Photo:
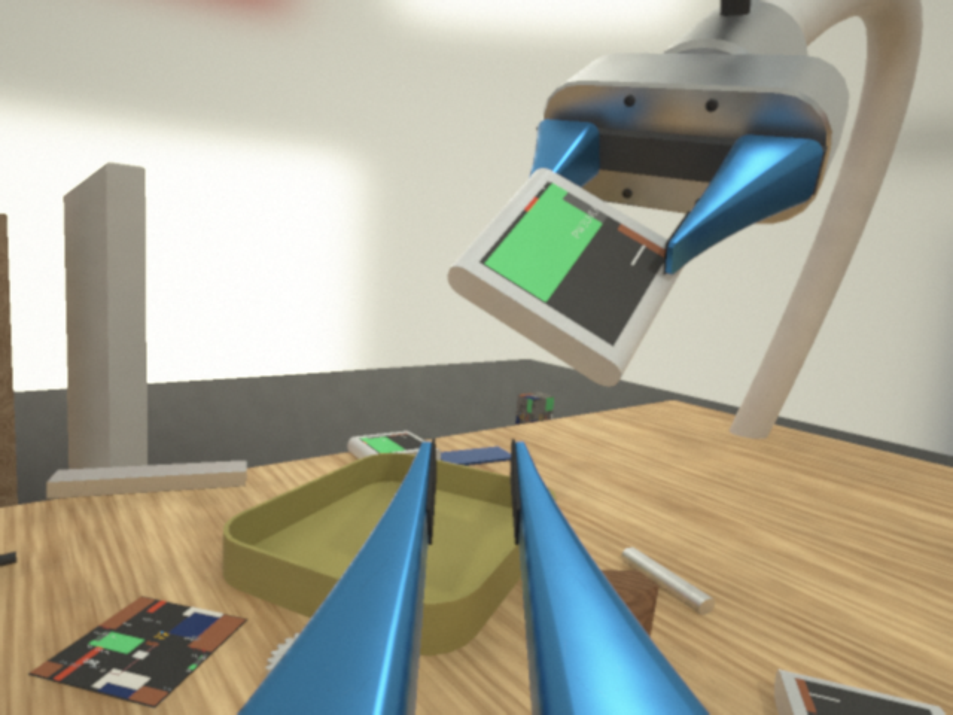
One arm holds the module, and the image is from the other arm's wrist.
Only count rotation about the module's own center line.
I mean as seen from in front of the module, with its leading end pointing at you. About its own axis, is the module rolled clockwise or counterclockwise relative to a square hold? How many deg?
26 degrees clockwise

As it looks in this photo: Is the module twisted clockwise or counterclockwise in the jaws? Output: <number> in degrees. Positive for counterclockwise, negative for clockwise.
-26

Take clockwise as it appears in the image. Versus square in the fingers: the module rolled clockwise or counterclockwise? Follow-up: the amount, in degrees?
26 degrees clockwise

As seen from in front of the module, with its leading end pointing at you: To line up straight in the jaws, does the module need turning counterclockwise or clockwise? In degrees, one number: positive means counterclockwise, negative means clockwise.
26
